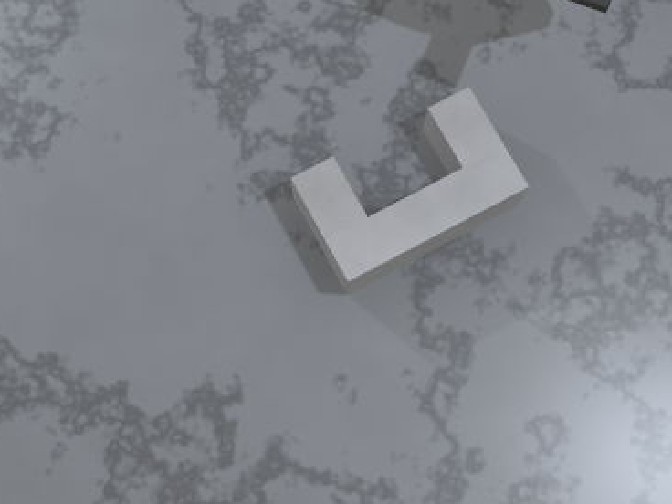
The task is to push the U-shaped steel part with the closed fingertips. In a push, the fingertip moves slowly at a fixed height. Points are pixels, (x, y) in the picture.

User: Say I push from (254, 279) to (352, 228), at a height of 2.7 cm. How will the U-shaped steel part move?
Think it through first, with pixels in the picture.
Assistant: In the picture, it goes mostly right.
The center of mass is at (413, 201). Projected to the push's height, it's at (414, 195).
The push's line passes through the center of mass.
Pushing right, through the center of mass, slides it with almost no turn.
Answer: It slides along with almost no turn.
